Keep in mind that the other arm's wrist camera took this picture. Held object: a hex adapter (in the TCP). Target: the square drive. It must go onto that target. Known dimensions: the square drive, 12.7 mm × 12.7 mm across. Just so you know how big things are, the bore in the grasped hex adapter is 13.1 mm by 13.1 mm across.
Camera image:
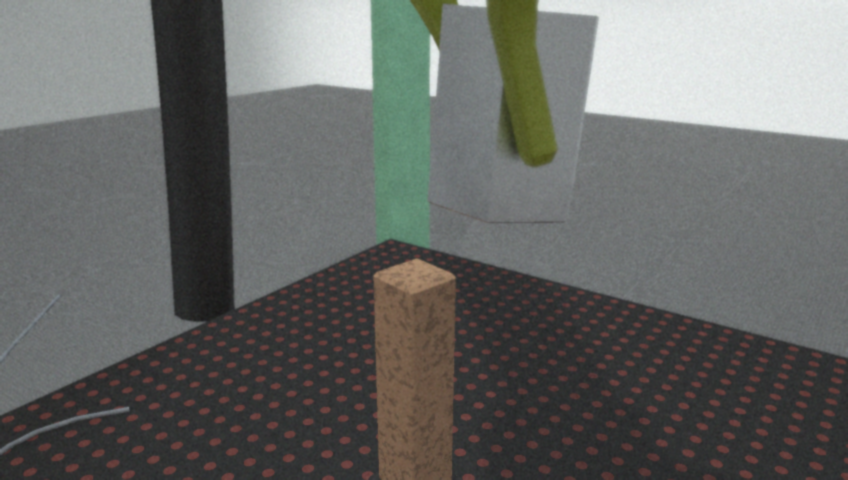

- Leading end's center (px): (501, 202)
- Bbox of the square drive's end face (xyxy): [377, 258, 451, 288]
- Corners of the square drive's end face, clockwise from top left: (377, 271), (417, 258), (451, 273), (411, 288)
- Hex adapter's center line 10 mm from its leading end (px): (507, 150)
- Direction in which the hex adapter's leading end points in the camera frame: [-0.07, 0.94, 0.33]
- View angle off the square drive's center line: 67°

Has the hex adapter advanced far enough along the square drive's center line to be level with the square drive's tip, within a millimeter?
No
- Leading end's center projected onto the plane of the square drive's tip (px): (497, 287)
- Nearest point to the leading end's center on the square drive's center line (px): (414, 191)

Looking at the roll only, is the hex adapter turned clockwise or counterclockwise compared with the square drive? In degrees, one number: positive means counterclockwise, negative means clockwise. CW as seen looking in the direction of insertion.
-27

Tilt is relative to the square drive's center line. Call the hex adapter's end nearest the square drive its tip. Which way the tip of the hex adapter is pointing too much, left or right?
It points too much to the left.

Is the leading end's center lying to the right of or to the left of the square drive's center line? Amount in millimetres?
Right, 16.9 mm

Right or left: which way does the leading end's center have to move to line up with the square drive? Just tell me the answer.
Left

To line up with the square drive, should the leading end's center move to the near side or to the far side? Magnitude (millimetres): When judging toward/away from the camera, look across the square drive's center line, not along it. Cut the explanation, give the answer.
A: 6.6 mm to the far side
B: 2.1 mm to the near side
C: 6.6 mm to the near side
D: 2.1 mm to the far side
A

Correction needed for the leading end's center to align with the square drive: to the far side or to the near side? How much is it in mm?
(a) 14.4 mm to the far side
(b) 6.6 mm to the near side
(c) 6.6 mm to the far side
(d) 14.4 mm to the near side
c

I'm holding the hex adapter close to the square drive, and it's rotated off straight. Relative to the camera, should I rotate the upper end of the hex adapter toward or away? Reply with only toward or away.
toward

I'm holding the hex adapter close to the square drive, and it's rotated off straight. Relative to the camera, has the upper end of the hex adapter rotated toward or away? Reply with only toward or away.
away
